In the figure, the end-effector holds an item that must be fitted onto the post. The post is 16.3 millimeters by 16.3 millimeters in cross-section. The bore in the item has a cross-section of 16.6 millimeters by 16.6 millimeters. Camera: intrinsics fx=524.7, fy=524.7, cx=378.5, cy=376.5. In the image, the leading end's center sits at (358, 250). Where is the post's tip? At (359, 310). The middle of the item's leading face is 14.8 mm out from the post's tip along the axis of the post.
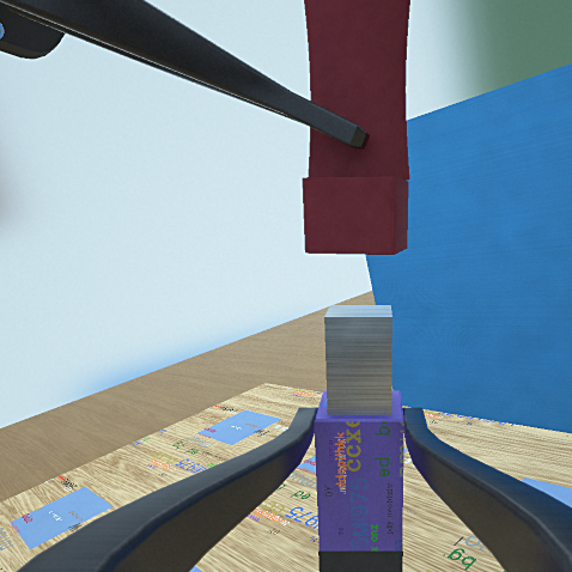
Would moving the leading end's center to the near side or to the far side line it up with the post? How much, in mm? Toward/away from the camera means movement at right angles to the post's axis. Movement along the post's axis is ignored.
0.0 mm
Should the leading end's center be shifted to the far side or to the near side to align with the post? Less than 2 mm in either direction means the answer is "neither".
neither
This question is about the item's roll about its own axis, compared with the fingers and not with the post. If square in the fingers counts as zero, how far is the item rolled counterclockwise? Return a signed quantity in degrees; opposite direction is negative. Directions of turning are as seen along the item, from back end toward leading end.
0
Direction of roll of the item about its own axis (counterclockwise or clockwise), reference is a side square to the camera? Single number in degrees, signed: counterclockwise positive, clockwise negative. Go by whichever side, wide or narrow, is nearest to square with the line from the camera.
-13
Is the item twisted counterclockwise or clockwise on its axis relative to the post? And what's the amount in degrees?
Clockwise, 11 degrees
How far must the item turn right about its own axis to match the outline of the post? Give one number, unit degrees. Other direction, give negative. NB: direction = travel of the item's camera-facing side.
11
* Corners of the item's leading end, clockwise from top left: (303, 253), (329, 247), (408, 248), (395, 255)
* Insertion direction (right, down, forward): [0.00, 0.95, 0.30]
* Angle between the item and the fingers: 65 degrees
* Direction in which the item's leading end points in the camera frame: [0.00, 0.95, 0.30]
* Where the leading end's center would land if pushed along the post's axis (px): (359, 310)
